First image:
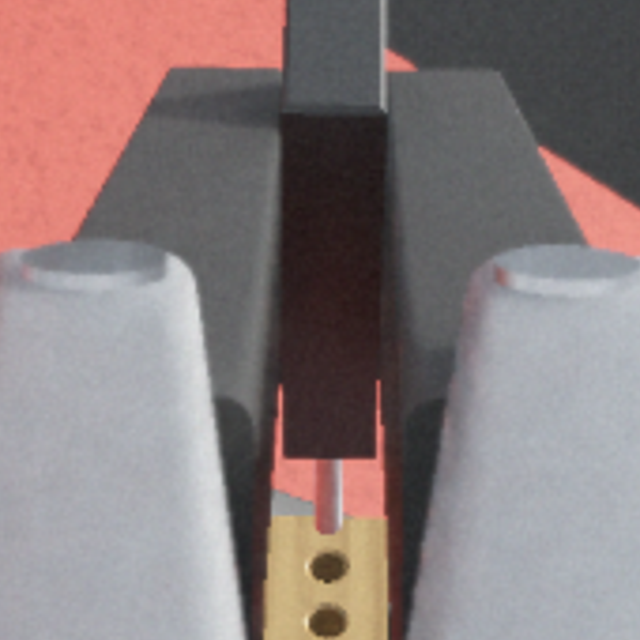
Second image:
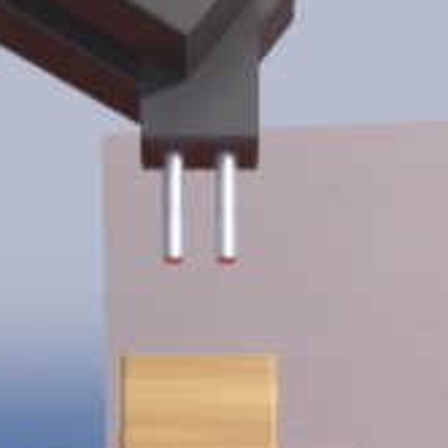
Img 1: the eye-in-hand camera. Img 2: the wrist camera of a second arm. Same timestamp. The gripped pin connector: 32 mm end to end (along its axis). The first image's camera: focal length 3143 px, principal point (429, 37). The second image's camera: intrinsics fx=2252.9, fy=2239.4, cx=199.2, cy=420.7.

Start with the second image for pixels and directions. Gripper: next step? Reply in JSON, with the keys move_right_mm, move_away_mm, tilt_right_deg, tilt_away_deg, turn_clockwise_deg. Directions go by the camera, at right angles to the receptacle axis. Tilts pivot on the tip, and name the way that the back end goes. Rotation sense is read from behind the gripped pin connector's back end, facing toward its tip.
{"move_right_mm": 0.0, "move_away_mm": 0.0, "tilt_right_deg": 0, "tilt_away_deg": 0, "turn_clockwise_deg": 0}
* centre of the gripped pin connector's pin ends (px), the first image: (328, 496)
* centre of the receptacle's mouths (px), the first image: (326, 593)
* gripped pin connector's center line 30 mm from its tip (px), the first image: (334, 77)
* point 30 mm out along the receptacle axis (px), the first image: (332, 205)
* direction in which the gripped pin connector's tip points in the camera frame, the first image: [-0.03, 0.71, 0.70]
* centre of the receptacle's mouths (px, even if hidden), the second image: (199, 374)
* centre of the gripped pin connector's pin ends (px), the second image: (199, 260)
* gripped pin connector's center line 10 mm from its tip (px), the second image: (199, 129)
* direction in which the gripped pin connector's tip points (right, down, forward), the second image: [0.00, 0.92, -0.38]
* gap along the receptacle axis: 8.3 mm
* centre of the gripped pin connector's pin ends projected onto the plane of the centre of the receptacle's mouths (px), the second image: (199, 374)
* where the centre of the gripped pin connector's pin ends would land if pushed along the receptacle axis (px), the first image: (326, 593)
